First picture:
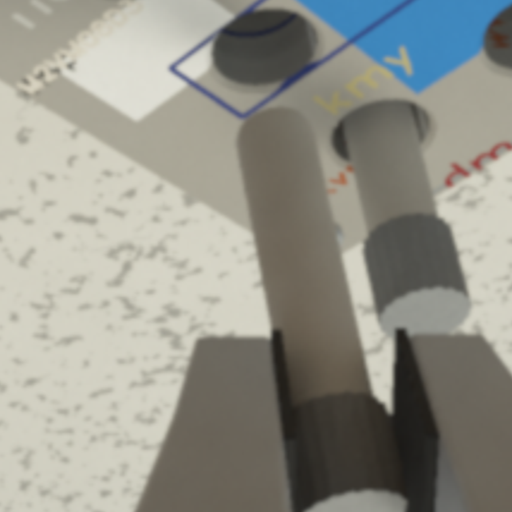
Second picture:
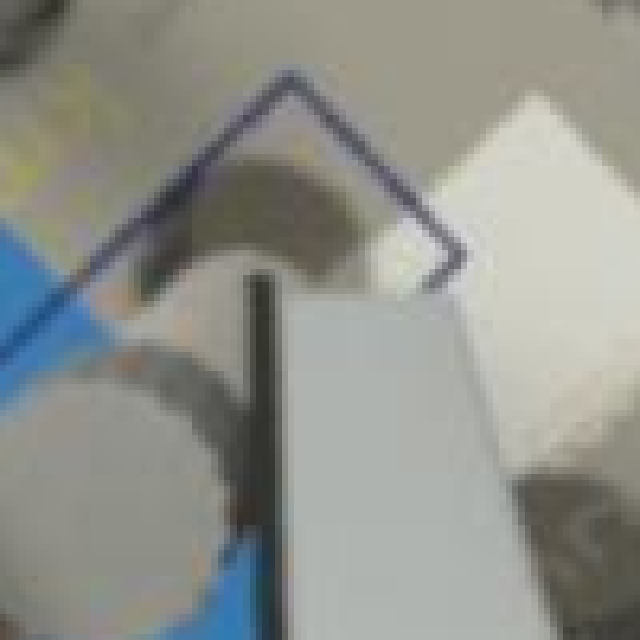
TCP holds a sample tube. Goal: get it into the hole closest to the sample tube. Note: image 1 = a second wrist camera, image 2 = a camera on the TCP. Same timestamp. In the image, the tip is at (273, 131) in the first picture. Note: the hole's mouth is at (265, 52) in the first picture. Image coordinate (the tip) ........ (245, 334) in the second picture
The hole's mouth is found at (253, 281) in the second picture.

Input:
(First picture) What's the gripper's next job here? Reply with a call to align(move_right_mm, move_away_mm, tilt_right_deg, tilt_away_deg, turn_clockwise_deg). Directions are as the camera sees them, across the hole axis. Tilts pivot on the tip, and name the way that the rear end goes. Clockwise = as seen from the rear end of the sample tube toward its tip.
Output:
align(0.8, 1.1, 0, 0, 0)
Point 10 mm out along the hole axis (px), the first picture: (279, 122)
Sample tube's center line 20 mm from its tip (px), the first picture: (306, 288)
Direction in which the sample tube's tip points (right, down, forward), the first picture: [-0.12, -0.84, 0.53]
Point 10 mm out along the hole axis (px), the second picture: (229, 310)
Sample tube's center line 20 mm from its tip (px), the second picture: (186, 404)
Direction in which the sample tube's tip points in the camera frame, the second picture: [0.14, -0.14, 0.98]
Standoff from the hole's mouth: 12 mm
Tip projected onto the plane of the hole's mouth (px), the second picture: (273, 299)
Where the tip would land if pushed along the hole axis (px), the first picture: (256, 46)
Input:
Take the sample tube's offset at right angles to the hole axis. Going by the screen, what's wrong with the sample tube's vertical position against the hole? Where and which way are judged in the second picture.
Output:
It's low
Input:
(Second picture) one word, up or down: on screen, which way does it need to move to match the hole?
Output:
up
